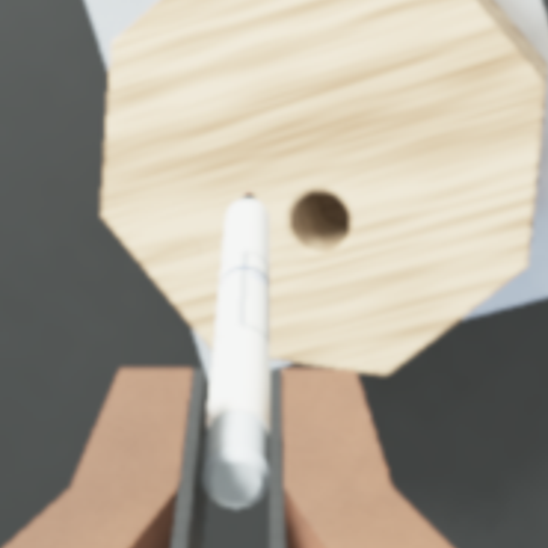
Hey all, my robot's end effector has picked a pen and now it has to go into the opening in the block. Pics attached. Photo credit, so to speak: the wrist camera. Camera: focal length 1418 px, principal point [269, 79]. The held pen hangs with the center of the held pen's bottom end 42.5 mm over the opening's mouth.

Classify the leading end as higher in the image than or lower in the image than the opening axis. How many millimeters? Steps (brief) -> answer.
Leading end at [249, 191], opening at [319, 222]
Gap along the axis ≈ 42.5 mm
Pushed straight in, it lands at [294, 153]
Its miss has a component of 67.5 px toward the top of the picture
Scale that way ≈ 4.8 px/mm
Offset = 67.5 / 4.8 = 14.1 mm
Answer: Higher, 14.1 mm

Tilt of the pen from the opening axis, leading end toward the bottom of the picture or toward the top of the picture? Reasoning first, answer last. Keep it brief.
Leading end at [249, 191]
50 mm back along its center line: [244, 299]
If it were straight, that would be at [172, 255]
The difference has a component of 43.1 px toward the bottom of the picture
At about 6.9 px/mm, that's 43.1 / 6.9 = 6.2 mm
Its back end leans asin(6.2 / 50) = 7° that way, so its leading end points toward the top of the picture
Answer: Up

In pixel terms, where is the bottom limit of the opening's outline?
[319, 252]

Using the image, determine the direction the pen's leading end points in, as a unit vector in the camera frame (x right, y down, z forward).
[0.00, -0.23, 0.97]

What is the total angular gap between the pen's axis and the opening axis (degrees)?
14°
